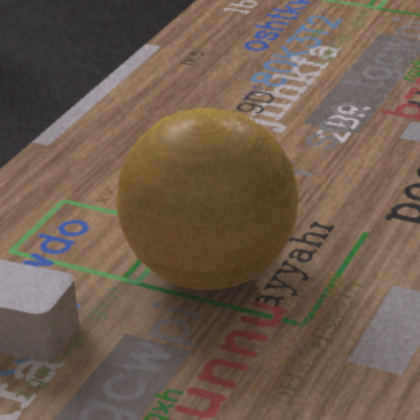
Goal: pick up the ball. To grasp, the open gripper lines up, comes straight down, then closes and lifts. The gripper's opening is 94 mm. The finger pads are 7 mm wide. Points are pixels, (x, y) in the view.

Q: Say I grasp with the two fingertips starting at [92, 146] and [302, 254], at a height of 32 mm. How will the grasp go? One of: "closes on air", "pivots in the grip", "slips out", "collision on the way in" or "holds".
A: holds
